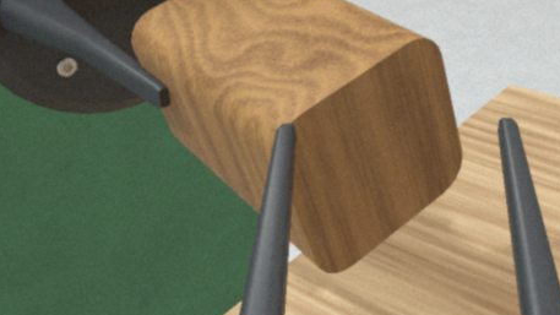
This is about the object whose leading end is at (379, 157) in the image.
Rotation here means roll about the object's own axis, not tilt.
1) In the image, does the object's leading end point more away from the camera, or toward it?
toward

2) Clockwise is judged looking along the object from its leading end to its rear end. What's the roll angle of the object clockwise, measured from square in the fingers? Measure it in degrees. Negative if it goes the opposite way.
-15
